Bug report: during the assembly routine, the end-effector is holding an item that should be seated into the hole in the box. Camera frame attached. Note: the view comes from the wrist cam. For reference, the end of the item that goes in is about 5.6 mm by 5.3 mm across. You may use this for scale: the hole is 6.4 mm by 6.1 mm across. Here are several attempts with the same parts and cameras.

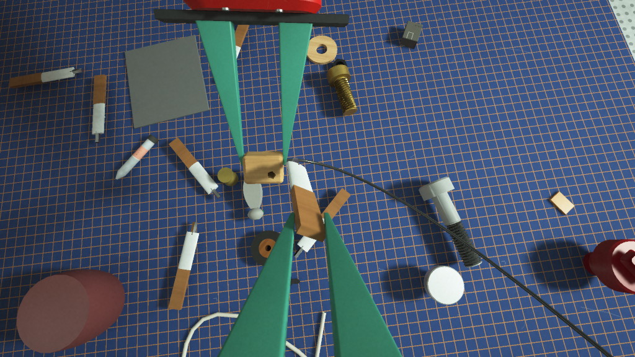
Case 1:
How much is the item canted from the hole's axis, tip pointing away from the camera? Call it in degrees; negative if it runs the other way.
-2.8
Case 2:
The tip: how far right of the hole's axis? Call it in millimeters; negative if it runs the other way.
17.5
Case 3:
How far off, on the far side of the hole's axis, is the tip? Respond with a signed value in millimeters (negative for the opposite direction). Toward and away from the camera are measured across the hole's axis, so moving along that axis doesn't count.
-14.3

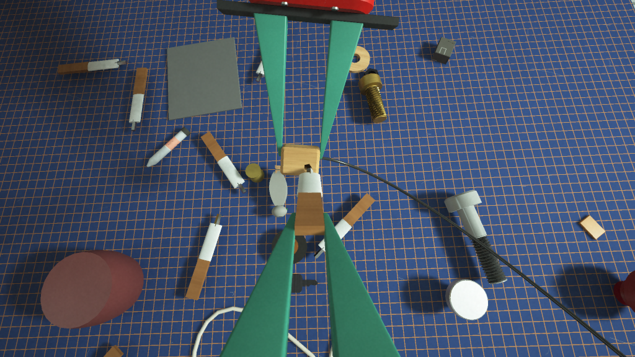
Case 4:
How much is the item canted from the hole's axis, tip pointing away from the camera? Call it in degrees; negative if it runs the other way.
0.0
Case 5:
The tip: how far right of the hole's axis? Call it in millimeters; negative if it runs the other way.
1.6
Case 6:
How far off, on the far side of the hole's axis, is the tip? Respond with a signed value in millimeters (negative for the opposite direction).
1.6

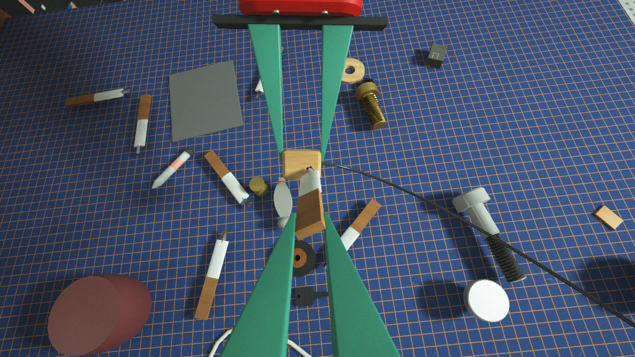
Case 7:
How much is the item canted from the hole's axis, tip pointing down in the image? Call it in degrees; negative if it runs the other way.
-4.5
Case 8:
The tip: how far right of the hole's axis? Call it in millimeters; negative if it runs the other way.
0.1
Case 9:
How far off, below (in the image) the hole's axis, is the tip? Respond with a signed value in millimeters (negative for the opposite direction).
-0.2

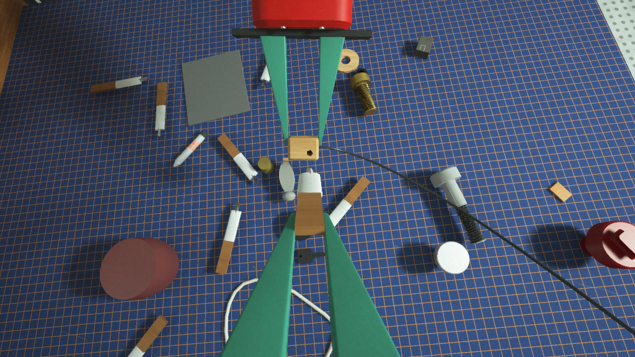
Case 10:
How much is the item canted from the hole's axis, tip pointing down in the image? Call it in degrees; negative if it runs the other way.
0.0
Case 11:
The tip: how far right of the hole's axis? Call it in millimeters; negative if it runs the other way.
0.0
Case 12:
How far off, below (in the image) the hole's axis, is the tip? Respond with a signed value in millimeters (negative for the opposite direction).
0.0

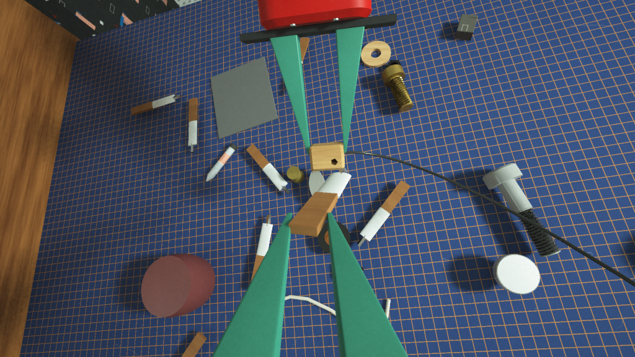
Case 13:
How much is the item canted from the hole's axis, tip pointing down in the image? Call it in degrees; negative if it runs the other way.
-0.3
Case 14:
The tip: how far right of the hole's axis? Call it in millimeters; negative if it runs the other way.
9.7
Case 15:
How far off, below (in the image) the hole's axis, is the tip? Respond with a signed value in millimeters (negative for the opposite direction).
-2.0
